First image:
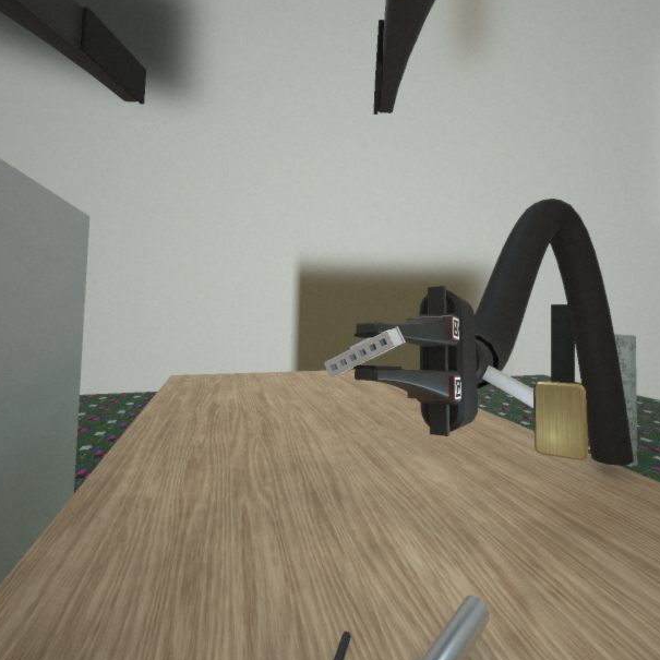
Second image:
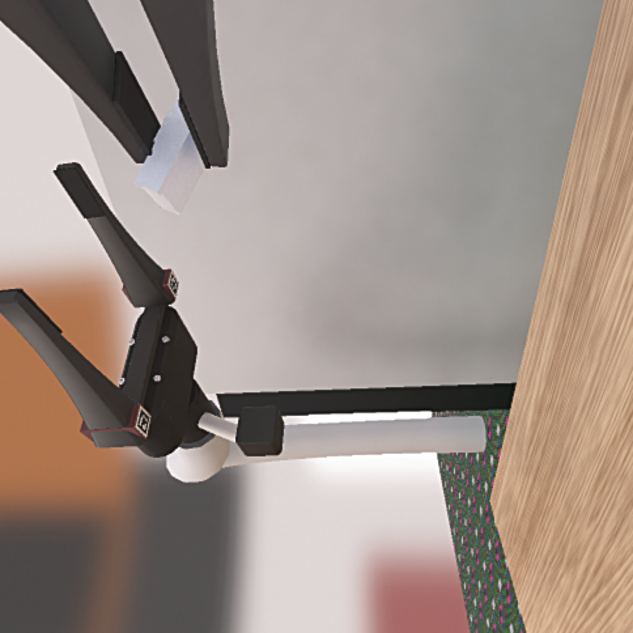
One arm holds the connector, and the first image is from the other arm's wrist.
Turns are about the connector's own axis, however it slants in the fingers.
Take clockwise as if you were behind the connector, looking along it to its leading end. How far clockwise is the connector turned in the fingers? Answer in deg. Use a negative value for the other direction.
24
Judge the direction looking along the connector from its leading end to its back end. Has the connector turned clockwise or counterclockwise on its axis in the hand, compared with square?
Counterclockwise
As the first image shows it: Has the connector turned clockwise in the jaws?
No
